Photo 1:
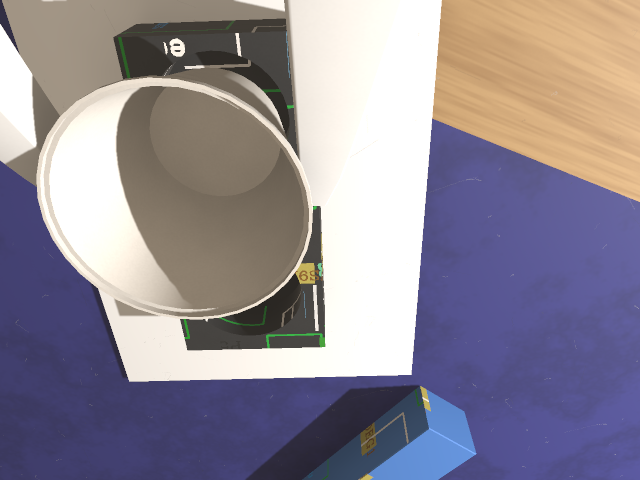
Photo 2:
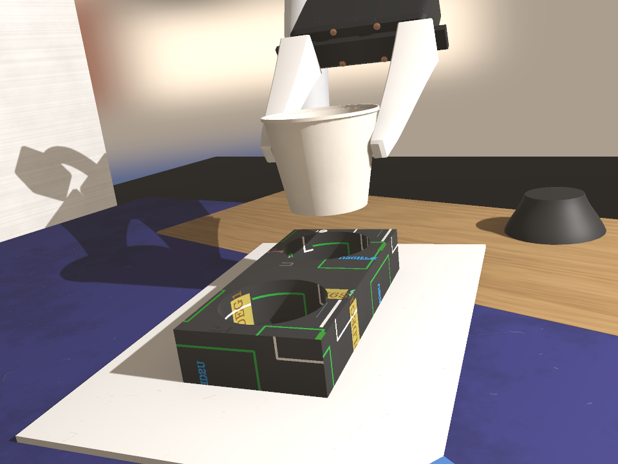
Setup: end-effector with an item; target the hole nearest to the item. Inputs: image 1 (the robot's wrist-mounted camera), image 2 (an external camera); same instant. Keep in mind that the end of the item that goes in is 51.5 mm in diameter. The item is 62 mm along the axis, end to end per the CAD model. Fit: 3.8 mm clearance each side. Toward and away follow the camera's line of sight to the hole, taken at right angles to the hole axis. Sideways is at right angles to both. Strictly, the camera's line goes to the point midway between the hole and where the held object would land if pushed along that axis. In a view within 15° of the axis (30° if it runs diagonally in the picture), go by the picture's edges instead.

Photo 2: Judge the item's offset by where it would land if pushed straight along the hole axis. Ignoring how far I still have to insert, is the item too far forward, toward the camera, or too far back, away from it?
It's too far back.
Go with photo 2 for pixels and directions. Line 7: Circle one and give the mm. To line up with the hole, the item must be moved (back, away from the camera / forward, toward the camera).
Forward, toward the camera, 2.2 mm
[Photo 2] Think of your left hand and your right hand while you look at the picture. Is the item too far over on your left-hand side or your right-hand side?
It's too far over on the right-hand side.
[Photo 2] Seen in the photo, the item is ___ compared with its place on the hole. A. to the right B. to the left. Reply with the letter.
A
